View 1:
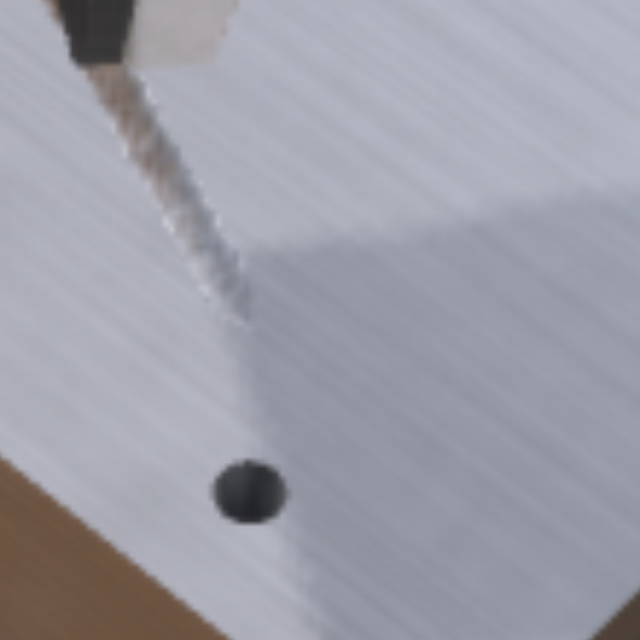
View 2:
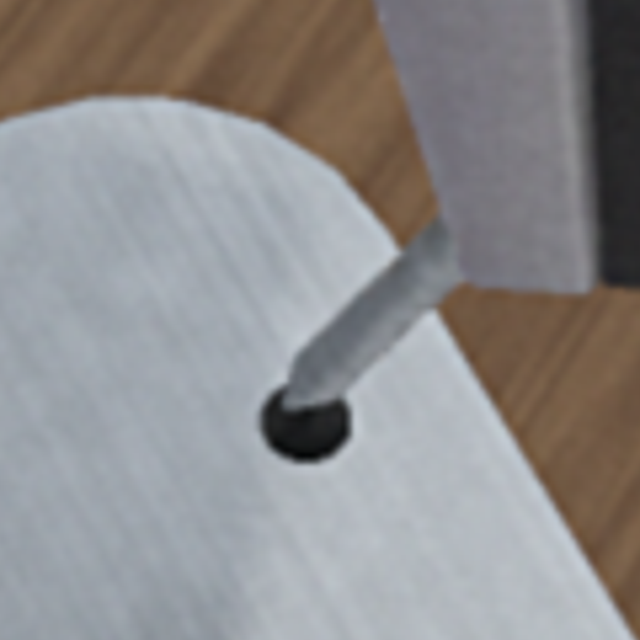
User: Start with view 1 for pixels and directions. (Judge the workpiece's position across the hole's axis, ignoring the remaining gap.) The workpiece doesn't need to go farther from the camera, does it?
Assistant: No, it doesn't.
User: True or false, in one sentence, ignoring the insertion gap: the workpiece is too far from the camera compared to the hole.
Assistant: True, it is too far from the camera.
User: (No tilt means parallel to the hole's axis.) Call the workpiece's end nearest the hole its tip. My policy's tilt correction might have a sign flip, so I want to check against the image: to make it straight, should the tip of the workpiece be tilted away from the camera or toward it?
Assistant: The tip should be tilted toward the camera.
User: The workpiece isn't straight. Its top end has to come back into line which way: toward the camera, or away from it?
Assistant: away
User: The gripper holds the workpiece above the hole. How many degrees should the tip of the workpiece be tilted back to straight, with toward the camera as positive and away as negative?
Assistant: +3°
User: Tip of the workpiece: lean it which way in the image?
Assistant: Left
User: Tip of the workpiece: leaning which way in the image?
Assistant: Right
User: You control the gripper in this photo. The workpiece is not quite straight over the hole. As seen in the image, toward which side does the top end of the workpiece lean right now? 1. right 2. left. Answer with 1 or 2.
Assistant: 2
